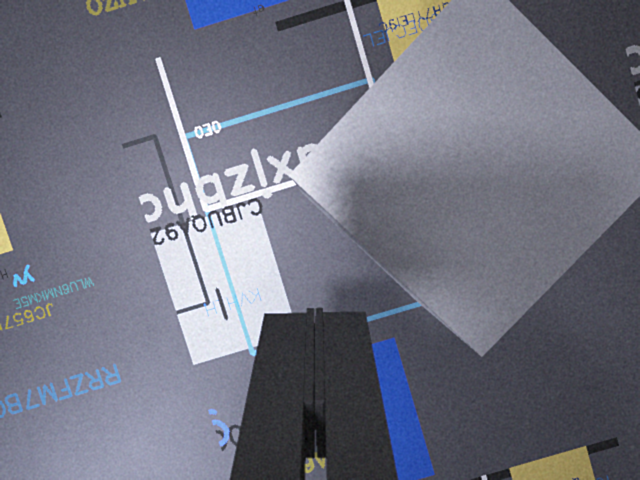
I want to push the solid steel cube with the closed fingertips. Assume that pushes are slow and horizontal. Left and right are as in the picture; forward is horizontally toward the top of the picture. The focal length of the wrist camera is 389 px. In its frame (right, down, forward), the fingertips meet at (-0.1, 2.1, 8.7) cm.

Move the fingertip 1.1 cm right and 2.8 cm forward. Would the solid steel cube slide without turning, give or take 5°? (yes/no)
no

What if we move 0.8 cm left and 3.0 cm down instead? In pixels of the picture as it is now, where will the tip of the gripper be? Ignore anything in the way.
(291, 302)

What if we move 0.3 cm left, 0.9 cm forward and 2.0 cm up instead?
(295, 314)

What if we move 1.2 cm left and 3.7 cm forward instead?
(261, 165)

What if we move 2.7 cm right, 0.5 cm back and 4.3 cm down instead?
(398, 309)
